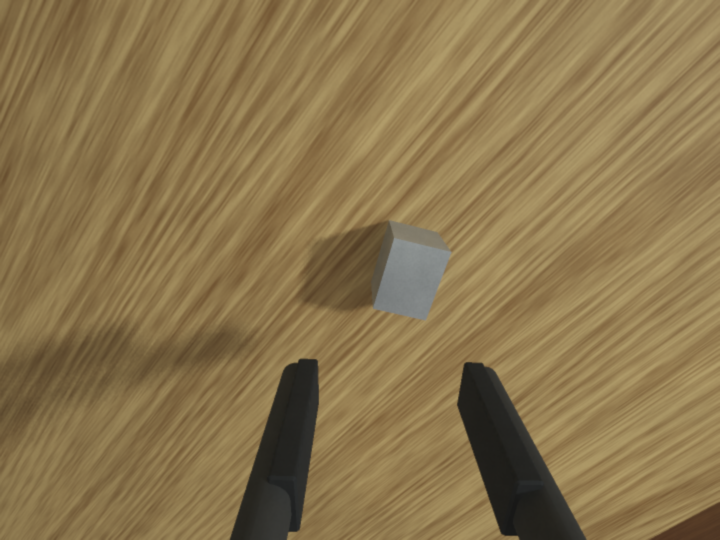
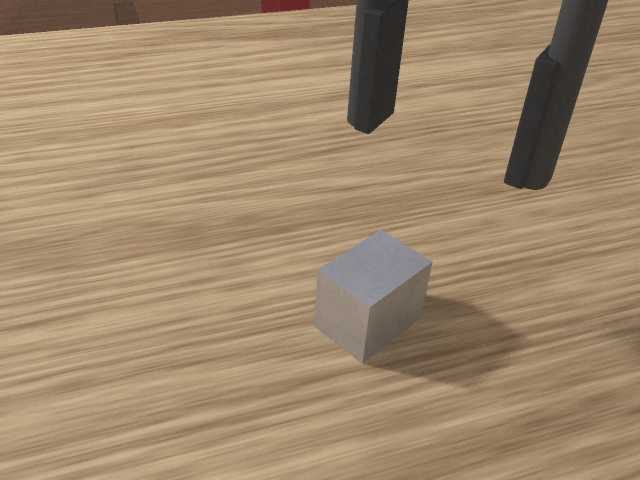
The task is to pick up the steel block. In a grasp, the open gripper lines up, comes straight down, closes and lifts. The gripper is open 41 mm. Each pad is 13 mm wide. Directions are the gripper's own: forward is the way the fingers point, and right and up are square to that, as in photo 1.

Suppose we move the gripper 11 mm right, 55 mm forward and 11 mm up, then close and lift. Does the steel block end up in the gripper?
Yes

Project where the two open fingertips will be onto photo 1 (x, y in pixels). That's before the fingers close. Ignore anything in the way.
[358, 271] and [455, 273]

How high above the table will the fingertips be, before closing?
13 mm

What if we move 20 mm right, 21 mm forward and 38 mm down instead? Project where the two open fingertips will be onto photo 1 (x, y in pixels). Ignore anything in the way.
[378, 424] and [484, 426]

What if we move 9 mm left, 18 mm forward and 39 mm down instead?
[303, 429] and [410, 431]

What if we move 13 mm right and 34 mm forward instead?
[362, 321] and [470, 323]

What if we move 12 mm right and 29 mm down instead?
[357, 453] and [484, 455]

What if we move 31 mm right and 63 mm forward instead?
[402, 288] and [492, 290]

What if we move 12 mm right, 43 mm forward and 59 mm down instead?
[358, 419] and [445, 421]

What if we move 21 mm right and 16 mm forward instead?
[387, 350] and [510, 353]
